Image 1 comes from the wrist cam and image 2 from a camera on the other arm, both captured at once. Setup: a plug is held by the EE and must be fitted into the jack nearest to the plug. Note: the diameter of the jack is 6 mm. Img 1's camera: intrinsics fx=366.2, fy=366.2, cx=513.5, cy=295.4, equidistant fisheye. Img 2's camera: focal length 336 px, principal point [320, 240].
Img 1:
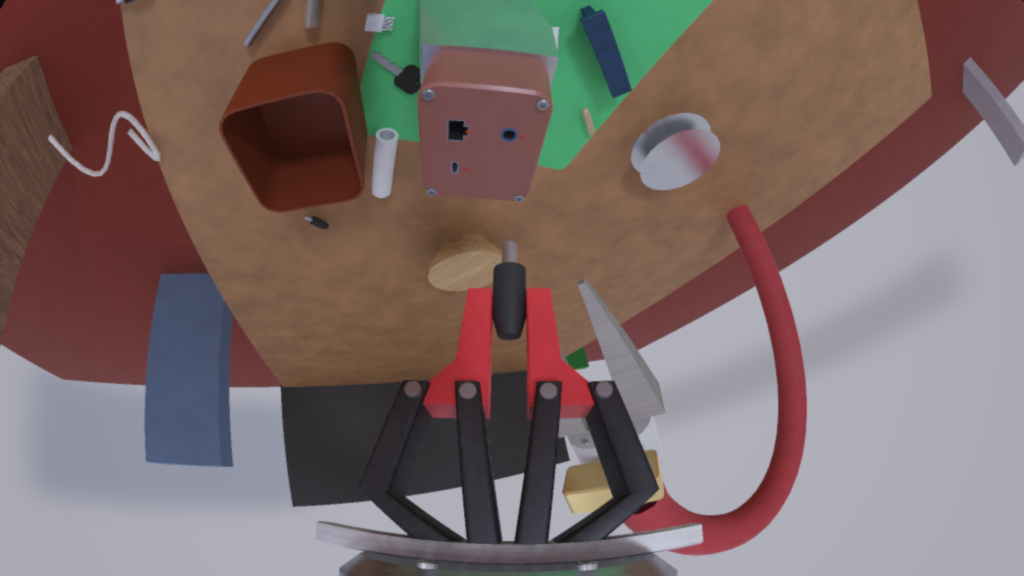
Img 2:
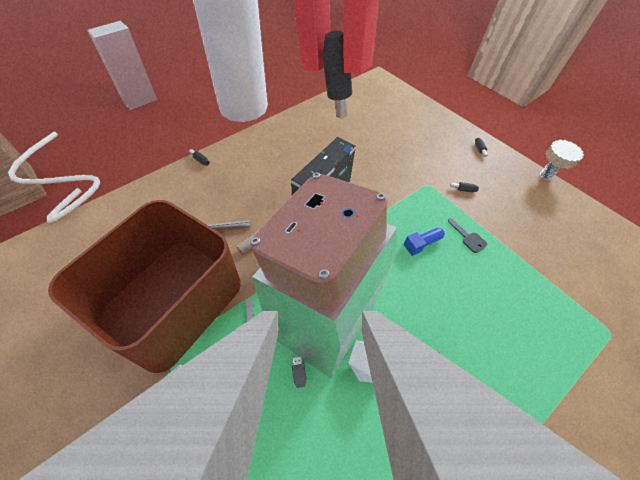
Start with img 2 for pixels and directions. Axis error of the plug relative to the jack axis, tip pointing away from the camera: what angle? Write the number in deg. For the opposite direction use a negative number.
0
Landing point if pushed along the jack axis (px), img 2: [350, 210]

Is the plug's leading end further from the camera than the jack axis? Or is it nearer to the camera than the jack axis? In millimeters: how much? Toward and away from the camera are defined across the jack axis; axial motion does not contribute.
Further, 1.9 mm

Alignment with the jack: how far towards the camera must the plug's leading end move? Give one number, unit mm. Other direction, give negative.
1.9
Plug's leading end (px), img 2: [341, 116]
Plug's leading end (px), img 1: [509, 243]
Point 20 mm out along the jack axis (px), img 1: [508, 164]
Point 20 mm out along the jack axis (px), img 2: [345, 188]

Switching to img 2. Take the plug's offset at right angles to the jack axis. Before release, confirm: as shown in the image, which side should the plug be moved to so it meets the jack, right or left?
Left

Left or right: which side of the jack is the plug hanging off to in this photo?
right
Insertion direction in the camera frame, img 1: [0.00, -0.91, 0.42]
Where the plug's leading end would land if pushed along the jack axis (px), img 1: [510, 131]
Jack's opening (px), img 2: [348, 213]
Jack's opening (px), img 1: [509, 135]
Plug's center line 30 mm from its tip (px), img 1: [509, 321]
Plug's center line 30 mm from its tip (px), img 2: [335, 48]

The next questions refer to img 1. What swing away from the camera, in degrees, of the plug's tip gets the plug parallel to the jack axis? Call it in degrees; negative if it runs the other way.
0
